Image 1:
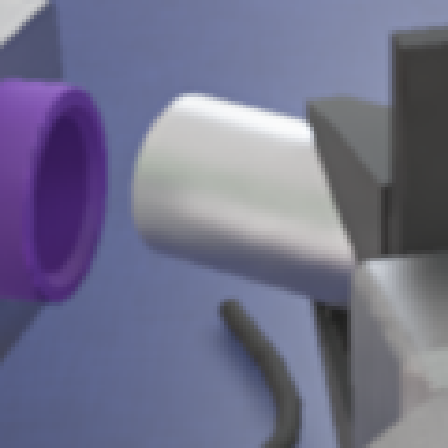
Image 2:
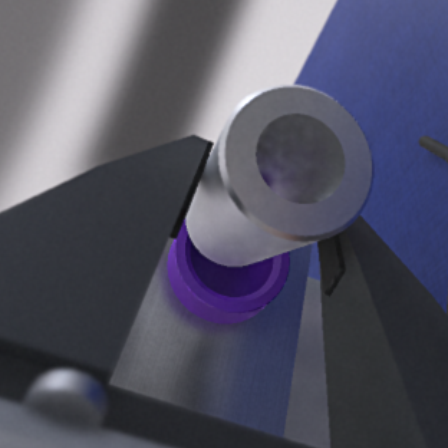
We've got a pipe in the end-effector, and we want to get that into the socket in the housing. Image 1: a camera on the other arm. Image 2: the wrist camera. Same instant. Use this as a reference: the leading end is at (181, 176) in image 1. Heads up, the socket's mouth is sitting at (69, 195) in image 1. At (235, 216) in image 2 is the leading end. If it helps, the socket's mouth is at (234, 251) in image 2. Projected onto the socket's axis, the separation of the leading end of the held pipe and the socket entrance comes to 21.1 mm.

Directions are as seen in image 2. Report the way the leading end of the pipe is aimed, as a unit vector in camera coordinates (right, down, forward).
[-0.29, 0.31, 0.91]

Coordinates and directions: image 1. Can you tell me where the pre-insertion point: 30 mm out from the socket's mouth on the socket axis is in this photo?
(233, 213)

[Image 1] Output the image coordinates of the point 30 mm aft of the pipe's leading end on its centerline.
(331, 216)

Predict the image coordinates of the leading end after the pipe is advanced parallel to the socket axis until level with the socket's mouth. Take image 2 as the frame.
(216, 245)

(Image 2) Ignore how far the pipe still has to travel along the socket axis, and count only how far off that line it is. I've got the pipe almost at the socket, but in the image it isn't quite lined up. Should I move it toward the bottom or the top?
bottom

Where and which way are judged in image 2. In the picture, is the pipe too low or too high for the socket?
It's too high in the picture.

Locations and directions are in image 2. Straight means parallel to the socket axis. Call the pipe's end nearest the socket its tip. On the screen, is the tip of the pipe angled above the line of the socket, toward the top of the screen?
Yes

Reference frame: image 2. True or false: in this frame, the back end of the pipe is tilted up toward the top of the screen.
False

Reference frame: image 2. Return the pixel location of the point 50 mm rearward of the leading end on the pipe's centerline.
(291, 166)

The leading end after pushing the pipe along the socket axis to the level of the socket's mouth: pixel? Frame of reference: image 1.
(65, 164)

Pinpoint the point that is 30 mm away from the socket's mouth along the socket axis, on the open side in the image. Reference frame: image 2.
(266, 208)
